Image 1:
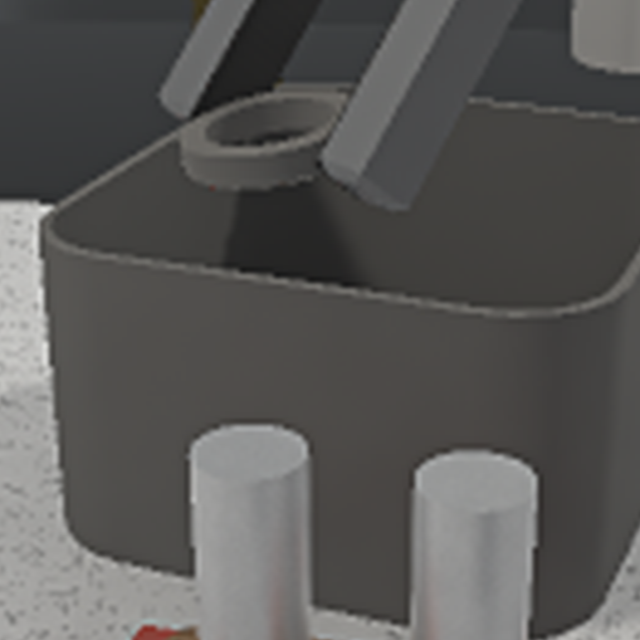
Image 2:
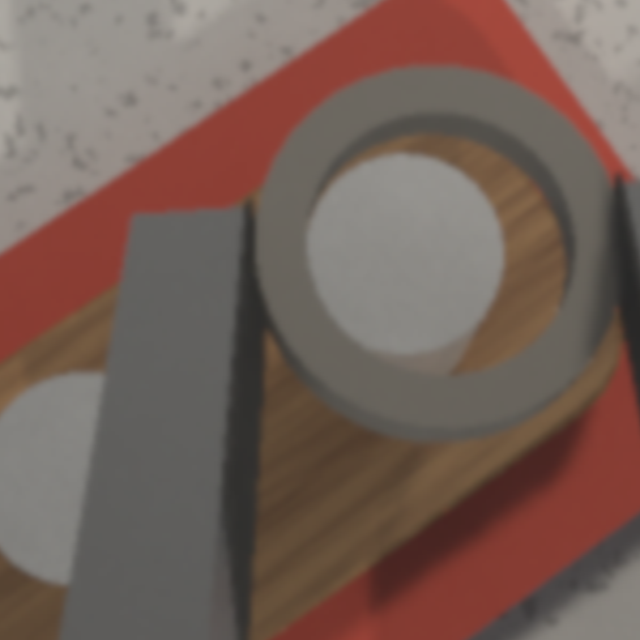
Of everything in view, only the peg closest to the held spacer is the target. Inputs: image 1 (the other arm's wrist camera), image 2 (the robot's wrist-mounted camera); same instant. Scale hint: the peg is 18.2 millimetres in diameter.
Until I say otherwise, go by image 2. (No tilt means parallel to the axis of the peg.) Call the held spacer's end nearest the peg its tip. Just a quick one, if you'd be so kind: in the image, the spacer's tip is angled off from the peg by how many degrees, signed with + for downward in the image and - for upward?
+8°
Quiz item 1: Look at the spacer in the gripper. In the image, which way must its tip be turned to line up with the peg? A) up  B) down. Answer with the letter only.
A
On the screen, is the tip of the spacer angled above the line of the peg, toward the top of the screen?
No
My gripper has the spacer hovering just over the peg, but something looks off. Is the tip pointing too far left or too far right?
Too far left.
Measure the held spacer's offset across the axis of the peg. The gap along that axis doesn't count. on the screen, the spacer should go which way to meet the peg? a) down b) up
b
